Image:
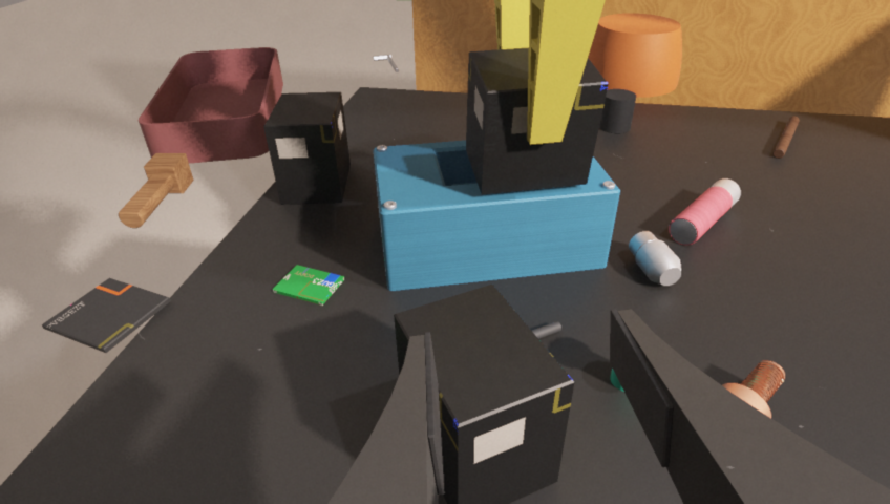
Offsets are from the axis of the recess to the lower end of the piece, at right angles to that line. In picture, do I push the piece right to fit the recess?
No
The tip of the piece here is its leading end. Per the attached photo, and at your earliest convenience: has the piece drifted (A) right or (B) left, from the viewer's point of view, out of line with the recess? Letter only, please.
A
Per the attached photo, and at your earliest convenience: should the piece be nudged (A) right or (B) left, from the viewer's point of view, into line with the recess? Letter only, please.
B
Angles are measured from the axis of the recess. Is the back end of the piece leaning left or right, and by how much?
Right, 2°
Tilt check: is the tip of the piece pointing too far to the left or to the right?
left
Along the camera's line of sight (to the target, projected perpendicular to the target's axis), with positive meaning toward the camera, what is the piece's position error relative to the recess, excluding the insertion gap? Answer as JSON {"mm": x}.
{"mm": 16}
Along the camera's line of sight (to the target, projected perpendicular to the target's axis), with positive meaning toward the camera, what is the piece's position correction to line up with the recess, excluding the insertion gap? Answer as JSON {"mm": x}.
{"mm": -16}
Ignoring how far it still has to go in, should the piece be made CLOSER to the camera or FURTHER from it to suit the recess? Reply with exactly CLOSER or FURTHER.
FURTHER
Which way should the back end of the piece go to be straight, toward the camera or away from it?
Away from the camera, by 7°.
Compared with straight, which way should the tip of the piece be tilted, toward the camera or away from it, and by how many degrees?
Toward the camera, 7°
